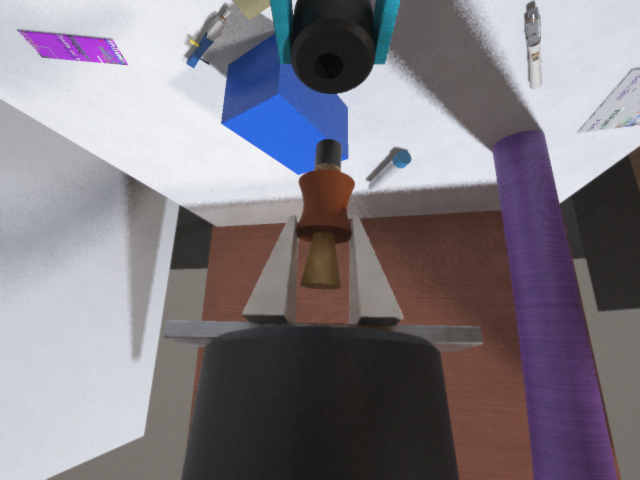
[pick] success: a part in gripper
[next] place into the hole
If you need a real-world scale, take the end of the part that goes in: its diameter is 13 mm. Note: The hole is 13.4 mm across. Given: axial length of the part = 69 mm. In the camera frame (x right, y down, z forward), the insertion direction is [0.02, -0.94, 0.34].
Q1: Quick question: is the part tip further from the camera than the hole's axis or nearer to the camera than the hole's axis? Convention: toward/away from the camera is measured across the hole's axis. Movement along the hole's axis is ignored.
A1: further
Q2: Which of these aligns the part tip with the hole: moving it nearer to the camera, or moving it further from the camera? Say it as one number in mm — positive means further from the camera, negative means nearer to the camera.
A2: -23
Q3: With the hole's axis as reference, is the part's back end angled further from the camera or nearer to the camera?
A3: further
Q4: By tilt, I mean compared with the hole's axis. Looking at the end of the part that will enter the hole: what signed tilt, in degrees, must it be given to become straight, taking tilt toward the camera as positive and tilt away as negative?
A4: -2°
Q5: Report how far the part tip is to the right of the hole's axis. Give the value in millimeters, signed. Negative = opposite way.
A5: +1
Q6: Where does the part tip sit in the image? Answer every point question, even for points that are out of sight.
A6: (328, 146)
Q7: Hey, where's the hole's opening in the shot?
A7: (328, 66)
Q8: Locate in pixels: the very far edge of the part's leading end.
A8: (328, 153)
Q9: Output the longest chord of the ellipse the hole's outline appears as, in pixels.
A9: 30 px
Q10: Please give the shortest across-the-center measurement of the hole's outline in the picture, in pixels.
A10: 26 px
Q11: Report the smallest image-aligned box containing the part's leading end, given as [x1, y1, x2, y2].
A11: [316, 138, 341, 153]
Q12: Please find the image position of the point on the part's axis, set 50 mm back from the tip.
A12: (323, 243)
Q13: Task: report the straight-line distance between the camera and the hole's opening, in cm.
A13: 15.6 cm
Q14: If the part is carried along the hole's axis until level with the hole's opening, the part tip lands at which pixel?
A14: (329, 106)
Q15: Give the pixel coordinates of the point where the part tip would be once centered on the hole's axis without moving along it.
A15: (328, 111)
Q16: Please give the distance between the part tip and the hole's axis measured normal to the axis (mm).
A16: 23 mm
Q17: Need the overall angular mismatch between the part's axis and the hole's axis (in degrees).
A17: 3 degrees
